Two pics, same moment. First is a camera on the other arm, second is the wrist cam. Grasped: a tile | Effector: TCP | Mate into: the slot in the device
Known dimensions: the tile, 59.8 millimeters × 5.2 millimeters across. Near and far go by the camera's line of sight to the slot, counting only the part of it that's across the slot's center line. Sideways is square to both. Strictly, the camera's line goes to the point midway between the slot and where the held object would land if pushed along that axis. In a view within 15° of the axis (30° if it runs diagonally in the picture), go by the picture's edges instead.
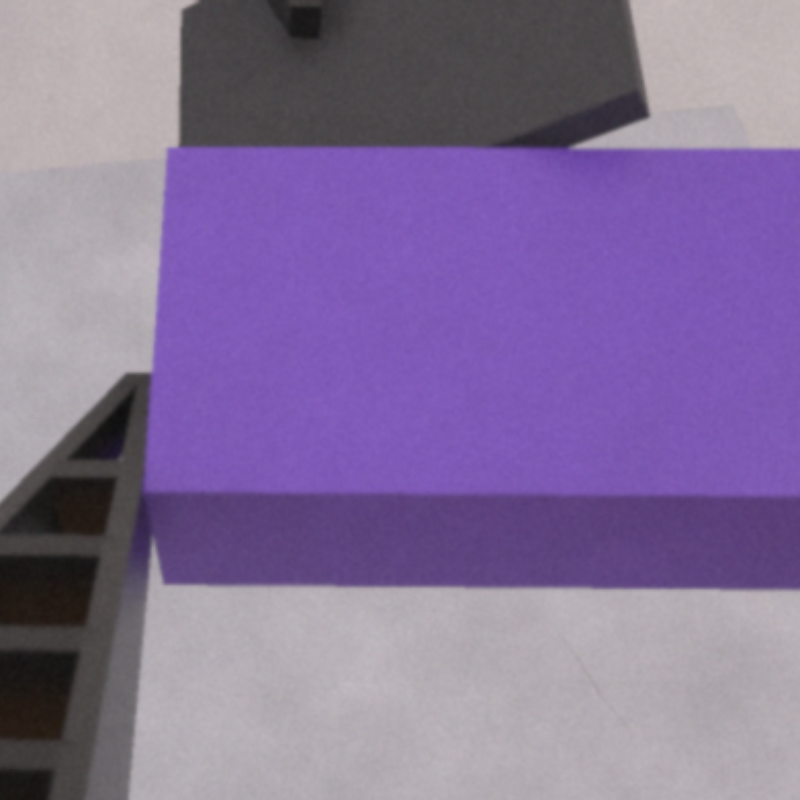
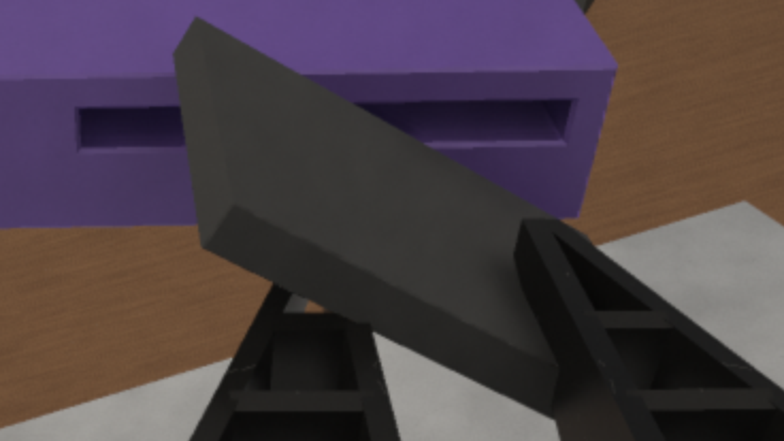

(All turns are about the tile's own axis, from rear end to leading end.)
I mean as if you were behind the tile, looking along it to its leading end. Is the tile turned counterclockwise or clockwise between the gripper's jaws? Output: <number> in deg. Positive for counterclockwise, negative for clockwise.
-31
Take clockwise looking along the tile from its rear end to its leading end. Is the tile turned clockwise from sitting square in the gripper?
yes
